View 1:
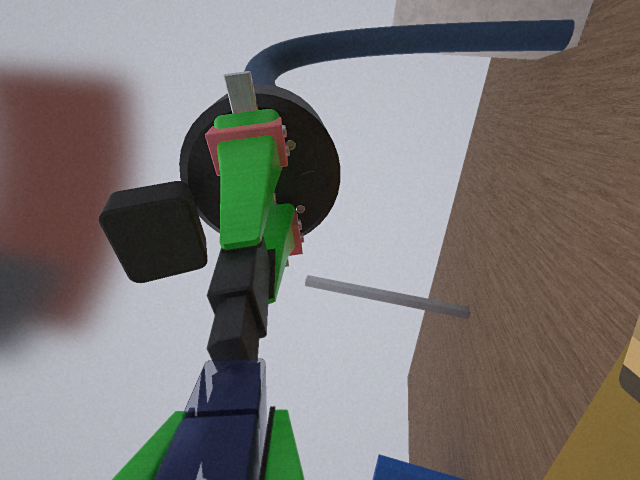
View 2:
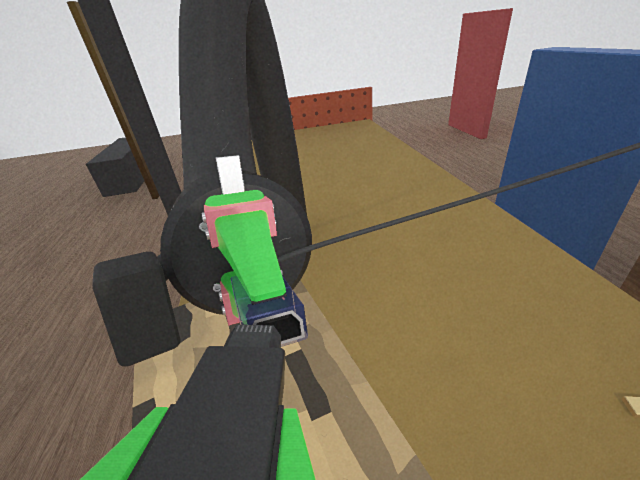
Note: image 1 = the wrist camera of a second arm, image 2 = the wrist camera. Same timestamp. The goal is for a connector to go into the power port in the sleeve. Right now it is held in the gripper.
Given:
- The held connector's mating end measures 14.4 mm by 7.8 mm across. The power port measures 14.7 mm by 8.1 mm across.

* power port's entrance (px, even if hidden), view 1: [237, 397]
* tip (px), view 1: [231, 361]
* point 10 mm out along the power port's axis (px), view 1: [244, 368]
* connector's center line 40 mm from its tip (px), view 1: [247, 257]
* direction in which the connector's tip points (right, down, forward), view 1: [0.11, 0.52, -0.85]
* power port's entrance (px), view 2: [276, 330]
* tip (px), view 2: [255, 337]
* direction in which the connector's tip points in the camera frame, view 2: [-0.04, -0.23, 0.97]
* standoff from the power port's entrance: 3 mm
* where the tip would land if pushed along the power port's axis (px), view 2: [253, 331]
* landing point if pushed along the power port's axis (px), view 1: [228, 371]
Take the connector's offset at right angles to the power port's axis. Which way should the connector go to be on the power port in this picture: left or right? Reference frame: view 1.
right
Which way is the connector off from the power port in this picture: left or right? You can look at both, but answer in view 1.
left
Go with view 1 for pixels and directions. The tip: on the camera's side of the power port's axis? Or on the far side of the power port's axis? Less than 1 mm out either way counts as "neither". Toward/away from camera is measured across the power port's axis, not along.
camera's side
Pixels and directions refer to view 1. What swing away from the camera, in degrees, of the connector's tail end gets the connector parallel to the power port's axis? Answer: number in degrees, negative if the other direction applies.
+17
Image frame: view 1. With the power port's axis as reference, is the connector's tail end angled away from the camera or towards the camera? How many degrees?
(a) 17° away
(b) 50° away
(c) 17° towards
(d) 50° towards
c
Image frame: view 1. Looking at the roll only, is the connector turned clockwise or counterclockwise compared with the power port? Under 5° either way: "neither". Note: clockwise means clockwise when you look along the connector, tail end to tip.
clockwise
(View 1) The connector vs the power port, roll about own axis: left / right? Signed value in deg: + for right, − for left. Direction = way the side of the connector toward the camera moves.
-10
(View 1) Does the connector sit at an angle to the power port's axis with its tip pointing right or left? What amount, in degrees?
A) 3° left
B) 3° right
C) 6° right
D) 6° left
C
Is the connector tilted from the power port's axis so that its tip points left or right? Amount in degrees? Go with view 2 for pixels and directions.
right, 17°
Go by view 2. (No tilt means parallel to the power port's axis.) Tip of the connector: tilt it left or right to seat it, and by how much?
Left by 17°
